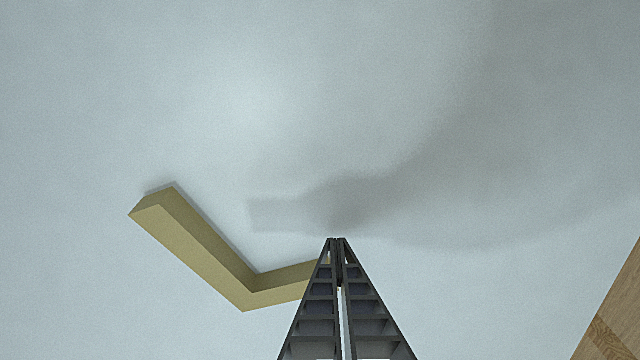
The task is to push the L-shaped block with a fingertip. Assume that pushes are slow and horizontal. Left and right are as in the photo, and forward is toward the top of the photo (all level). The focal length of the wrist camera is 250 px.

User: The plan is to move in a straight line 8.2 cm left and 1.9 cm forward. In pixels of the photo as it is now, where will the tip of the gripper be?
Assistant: [165, 217]

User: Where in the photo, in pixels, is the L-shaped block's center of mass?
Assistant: [243, 267]

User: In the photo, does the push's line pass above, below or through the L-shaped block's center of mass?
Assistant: Above it

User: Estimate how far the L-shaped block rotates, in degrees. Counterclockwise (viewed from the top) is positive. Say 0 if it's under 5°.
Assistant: 14

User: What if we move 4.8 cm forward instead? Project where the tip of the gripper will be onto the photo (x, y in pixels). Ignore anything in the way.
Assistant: [340, 164]
